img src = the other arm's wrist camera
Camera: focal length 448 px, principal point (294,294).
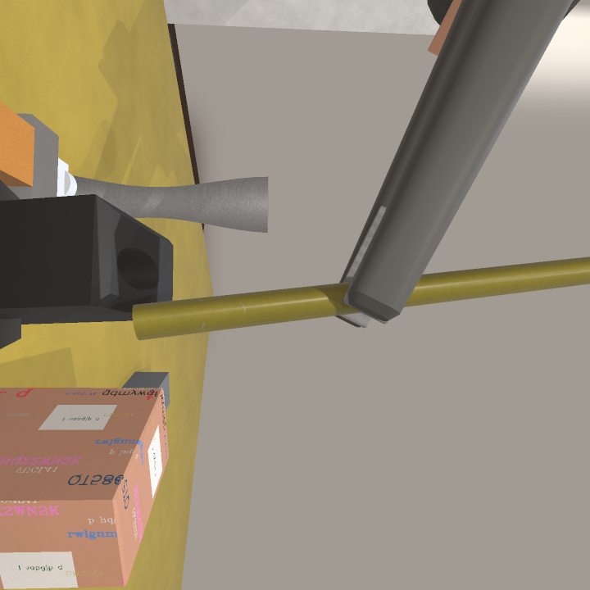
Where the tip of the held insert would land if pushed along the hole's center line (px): (118,323)
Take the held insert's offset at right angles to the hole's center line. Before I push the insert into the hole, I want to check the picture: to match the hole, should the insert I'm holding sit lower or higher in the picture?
higher
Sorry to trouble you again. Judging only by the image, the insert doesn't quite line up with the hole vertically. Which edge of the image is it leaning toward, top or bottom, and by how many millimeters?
Bottom, 9 mm
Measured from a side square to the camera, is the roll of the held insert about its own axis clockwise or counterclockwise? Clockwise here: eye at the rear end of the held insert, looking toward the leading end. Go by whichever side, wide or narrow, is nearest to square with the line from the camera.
Clockwise
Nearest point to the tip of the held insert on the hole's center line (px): (156,269)
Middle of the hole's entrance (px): (140,269)
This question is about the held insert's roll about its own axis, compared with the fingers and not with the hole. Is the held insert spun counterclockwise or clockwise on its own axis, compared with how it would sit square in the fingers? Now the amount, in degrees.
0 degrees
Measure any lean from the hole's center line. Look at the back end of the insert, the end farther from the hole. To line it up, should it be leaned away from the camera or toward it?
Toward it
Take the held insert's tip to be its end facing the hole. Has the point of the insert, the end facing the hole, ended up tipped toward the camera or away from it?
Toward the camera
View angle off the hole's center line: 64 degrees
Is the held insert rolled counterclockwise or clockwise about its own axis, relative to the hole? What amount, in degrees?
Counterclockwise, 1 degree
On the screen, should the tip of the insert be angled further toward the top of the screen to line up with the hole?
Yes
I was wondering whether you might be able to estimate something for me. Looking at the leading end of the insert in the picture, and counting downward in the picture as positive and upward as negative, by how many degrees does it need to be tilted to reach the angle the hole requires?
-4°
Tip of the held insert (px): (137,322)
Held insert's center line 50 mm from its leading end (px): (419,290)
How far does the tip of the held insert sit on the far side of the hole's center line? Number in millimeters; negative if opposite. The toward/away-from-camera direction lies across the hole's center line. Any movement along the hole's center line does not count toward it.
-8
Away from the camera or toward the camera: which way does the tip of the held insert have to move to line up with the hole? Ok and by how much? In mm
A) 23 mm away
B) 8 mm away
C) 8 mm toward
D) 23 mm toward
B
